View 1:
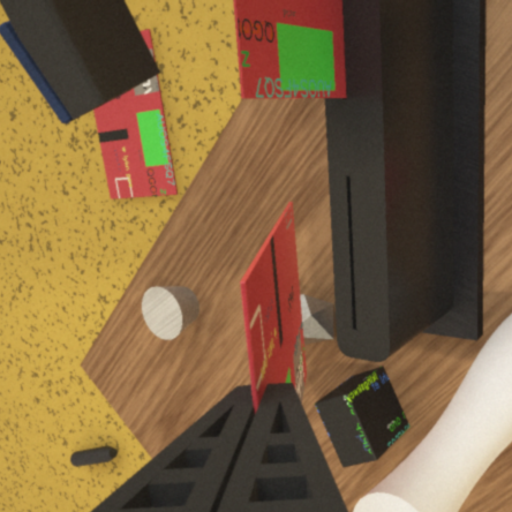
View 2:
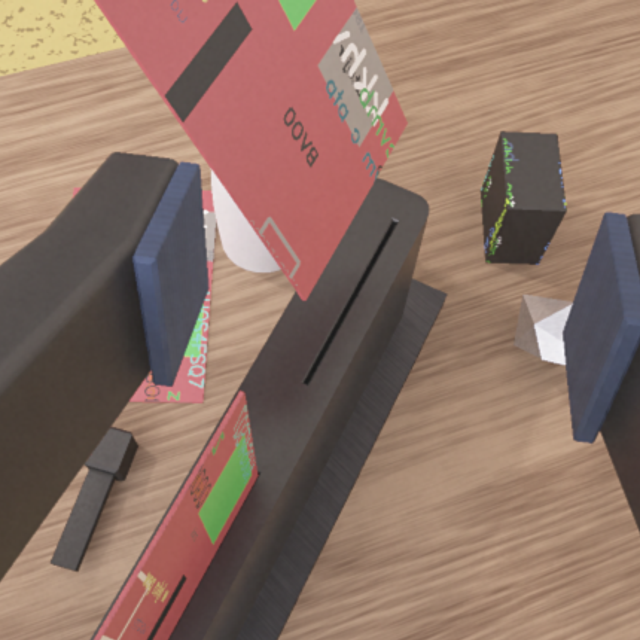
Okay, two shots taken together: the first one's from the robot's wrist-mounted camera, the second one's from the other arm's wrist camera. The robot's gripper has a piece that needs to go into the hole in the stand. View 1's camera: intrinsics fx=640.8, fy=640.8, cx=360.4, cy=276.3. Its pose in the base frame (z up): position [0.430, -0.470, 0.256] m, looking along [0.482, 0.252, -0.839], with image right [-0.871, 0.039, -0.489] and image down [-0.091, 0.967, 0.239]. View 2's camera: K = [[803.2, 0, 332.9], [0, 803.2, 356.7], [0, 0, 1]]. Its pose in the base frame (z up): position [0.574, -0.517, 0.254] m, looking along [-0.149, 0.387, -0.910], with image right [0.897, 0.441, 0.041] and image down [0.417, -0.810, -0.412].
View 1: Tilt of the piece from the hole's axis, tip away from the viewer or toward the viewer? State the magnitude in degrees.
28 degrees away
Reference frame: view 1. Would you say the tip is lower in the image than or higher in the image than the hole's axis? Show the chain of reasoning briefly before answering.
Tip at (298,290), hole at (350,255)
Gap along the axis ≈ 35.7 mm
Pushed straight in, it lands at (357,264)
Its miss has a component of 10.2 px toward the bottom of the picture
Scale that way ≈ 2.88 px/mm
Offset = 10.2 / 2.88 = 3.5 mm
=> Lower
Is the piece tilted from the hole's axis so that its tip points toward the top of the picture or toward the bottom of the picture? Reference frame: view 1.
Up
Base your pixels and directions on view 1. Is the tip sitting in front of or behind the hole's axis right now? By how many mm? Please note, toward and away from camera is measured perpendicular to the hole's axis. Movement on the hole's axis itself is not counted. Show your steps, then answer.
View 1: tip at (298,290), hole at (350,255)
View 2: tip at (358,207), hole at (352,297)
Let g be the gap along the axis, d the offset away from view 1's camera, and s the offset downward in view 1
s ≈ 3.6 mm
In view 1 it looks 18.6 mm out along the axis: 0.54 g + 0.84 d - 0.01 s = 18.6
In view 2 it looks -1.3 mm across the axis (right is positive): 1.0 d - 0.1 s = -1.3
Solving: g = 36.0 mm, d = -0.9 mm
=> 0.9 mm in front
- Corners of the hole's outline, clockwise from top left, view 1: (345,179), (349,180), (355,327), (352,327)
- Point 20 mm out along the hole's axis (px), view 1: (319,268)
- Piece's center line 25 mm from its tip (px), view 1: (290,317)
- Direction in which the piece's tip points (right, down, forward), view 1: [-0.02, -0.26, 0.96]
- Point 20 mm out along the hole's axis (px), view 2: (357,257)
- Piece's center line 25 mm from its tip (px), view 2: (310,119)
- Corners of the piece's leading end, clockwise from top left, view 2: (402,128), (405,127), (309,296), (305,295)
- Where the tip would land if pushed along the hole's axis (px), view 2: (349,285)
